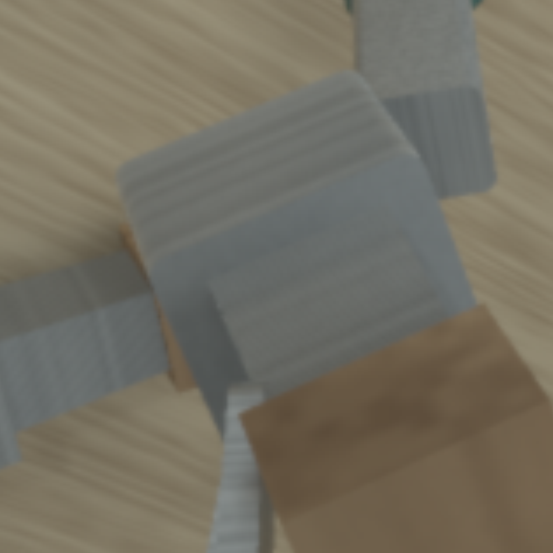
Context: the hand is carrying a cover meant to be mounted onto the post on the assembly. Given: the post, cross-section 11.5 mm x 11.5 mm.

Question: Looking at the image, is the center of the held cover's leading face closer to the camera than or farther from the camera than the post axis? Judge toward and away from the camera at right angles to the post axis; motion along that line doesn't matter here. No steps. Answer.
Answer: Farther

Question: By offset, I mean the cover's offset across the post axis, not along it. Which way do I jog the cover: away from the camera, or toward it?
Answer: toward

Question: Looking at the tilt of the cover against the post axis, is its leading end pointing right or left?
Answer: Left

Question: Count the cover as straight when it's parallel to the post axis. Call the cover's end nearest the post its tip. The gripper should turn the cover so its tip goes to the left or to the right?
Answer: So the tip goes to the right.

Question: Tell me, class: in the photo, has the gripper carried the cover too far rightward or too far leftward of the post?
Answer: It has carried it too far leftward.

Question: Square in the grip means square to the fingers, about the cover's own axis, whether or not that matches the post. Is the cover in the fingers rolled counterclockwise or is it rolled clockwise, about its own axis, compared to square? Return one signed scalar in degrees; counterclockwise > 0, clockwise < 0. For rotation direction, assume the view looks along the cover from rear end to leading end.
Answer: 16

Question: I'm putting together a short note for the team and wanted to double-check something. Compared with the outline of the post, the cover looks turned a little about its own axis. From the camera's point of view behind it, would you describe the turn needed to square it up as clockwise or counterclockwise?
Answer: Clockwise

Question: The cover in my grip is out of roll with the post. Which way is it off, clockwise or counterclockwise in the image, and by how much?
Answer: Counterclockwise, by 8°.

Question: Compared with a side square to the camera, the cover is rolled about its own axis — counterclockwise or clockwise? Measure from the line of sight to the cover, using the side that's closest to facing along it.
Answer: Clockwise

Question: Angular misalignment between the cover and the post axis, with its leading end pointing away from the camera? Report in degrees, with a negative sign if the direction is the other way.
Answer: 9

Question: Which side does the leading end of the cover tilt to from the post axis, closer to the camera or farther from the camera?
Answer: Farther

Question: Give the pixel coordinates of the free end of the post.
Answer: x=427, y=147

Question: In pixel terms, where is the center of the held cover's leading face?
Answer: x=279, y=225

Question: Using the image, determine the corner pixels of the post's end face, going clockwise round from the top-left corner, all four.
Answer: x=353, y=104, x=480, y=83, x=499, y=189, x=375, y=210

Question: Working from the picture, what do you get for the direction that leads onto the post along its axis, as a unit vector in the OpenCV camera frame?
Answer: [-0.12, -0.51, 0.85]

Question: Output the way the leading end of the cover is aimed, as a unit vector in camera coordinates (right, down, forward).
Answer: [-0.34, -0.35, 0.88]

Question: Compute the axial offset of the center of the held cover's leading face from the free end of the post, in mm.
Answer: 4 mm

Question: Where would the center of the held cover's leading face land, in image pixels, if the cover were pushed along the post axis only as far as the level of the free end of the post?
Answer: x=280, y=201
